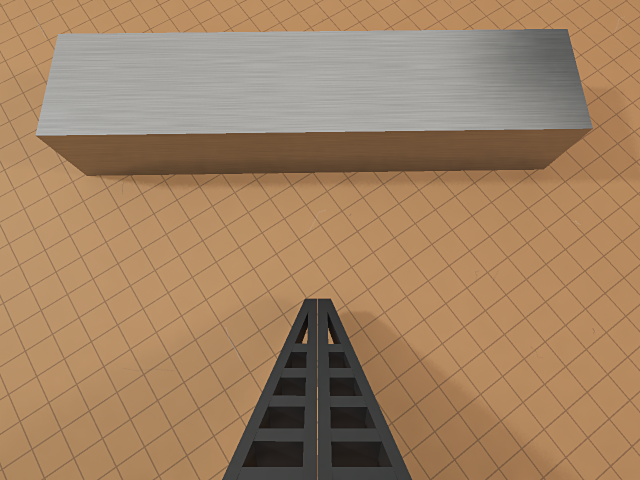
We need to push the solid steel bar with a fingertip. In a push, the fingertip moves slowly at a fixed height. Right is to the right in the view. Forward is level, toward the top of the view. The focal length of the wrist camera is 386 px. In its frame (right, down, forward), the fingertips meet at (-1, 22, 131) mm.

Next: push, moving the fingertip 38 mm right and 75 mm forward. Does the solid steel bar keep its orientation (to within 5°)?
No

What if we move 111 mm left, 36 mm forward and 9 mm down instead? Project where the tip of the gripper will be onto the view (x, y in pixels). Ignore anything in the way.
(30, 212)

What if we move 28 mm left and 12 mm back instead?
(234, 339)

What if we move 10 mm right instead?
(347, 304)
